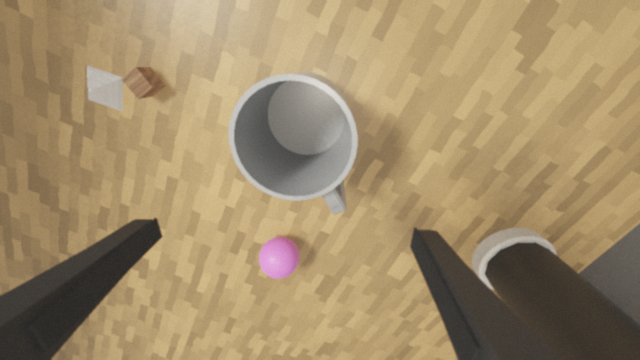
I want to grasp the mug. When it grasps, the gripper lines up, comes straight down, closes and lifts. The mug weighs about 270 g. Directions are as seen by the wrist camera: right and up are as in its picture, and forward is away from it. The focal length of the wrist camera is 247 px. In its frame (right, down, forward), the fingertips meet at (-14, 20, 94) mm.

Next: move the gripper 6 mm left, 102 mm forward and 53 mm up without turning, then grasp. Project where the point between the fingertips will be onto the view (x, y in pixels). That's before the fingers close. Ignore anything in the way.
(294, 137)

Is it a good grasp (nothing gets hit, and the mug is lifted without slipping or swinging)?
Yes.

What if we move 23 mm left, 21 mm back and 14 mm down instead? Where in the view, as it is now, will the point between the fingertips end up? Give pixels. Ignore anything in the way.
(195, 294)

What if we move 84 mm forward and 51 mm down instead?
(301, 277)

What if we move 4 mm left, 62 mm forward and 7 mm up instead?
(292, 199)

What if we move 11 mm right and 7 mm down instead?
(313, 251)

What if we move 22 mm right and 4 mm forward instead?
(340, 229)

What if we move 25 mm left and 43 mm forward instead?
(250, 215)

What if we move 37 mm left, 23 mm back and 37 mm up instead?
(142, 117)
